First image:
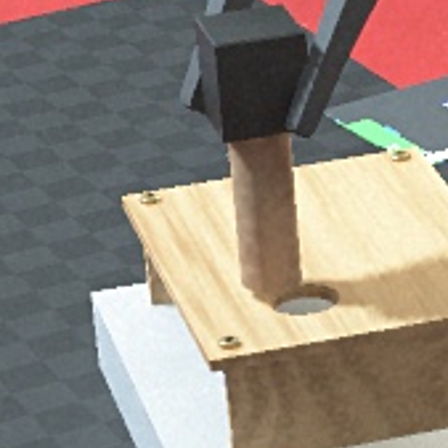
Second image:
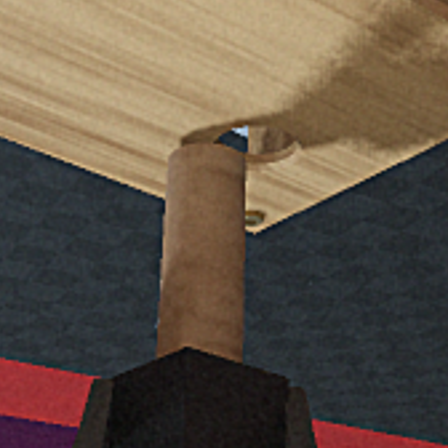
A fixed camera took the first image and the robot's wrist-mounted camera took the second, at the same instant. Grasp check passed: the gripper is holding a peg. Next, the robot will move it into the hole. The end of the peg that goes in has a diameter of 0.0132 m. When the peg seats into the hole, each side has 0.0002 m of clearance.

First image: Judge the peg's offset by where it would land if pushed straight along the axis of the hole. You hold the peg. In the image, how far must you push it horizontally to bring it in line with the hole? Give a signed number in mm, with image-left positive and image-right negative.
-6.6 mm
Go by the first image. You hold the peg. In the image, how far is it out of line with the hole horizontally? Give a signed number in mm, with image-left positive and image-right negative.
+6.6 mm
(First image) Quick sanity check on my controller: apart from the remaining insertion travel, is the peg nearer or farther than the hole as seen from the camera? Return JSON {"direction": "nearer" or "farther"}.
{"direction": "farther"}
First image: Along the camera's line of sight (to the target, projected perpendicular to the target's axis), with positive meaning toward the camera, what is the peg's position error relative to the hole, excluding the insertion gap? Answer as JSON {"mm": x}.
{"mm": -5.4}
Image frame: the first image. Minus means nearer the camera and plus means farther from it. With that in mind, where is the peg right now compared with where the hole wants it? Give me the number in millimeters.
+5.4 mm
